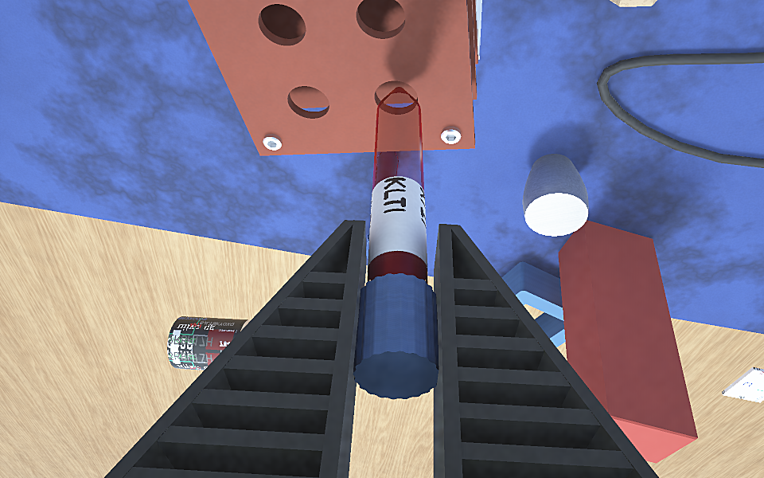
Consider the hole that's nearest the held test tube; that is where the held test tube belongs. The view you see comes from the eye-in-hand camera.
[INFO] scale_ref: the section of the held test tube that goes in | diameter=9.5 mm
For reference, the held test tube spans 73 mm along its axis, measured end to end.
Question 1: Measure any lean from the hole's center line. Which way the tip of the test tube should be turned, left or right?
It should be turned to the right.
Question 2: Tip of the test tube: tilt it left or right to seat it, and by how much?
Right by 4.1°
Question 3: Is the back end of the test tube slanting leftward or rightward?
It slants rightward.
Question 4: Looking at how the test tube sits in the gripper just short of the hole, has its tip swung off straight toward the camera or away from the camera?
Its tip has swung 10.6° away from the camera.
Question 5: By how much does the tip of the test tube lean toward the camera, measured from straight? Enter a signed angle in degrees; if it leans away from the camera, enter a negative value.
-10.6°
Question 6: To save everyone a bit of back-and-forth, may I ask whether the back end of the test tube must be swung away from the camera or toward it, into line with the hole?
Away
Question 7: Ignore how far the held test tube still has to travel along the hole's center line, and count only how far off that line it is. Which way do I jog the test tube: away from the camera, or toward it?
away
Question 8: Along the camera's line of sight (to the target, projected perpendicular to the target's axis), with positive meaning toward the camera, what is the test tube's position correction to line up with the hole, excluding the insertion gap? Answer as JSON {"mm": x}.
{"mm": -4}
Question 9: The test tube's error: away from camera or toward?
Toward the camera.
